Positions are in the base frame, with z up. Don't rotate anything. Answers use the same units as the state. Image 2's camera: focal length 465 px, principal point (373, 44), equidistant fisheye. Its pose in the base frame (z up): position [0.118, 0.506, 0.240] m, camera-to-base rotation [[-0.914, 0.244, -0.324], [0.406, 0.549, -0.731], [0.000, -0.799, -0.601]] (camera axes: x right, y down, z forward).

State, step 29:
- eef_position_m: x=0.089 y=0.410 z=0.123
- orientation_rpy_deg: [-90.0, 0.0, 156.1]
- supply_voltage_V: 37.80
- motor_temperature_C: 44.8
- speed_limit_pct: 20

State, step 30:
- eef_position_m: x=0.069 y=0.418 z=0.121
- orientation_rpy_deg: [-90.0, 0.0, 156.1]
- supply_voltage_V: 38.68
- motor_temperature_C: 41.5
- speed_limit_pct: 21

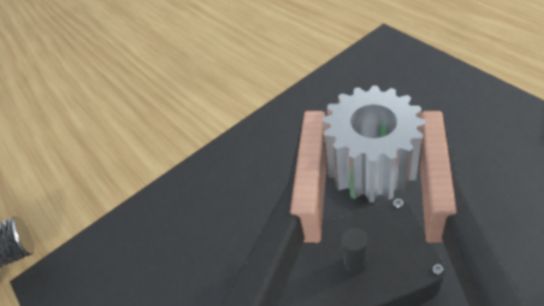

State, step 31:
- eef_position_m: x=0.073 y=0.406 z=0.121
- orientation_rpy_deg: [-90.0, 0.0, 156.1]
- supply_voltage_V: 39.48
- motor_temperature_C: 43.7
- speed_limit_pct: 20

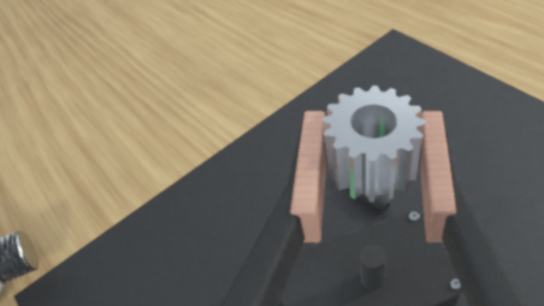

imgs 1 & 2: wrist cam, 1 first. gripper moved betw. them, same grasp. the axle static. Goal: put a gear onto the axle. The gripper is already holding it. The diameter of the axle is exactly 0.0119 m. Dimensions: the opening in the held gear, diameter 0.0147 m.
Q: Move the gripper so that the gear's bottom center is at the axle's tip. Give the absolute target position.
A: x=0.074 y=0.409 z=0.058
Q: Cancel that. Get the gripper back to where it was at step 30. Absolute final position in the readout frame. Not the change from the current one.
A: x=0.069 y=0.418 z=0.121
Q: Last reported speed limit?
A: 20%
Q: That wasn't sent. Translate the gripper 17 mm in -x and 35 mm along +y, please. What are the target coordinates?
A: x=0.056 y=0.441 z=0.121
